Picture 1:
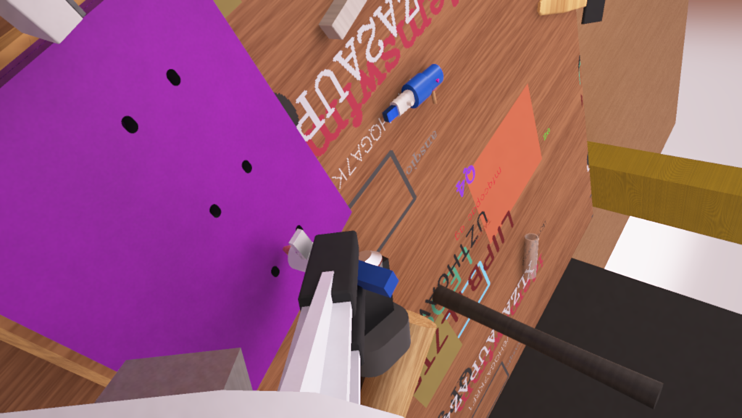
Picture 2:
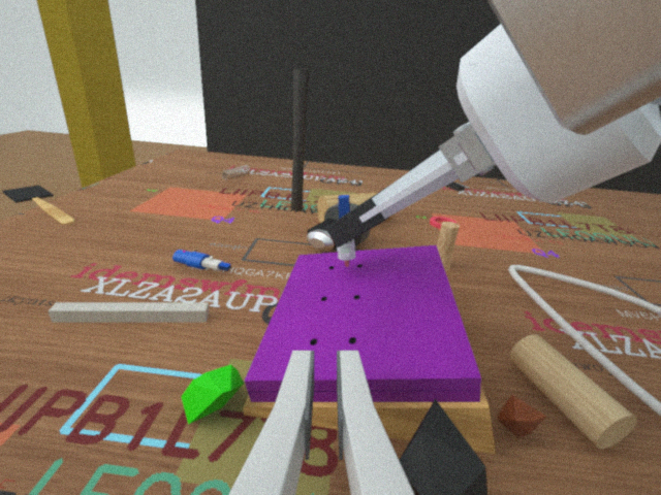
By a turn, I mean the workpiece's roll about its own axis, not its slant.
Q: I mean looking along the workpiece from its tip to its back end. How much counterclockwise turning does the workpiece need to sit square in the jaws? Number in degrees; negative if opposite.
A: 32

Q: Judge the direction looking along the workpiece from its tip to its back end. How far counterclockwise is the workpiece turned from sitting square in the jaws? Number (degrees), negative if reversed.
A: -32

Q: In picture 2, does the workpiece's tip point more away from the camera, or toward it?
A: away
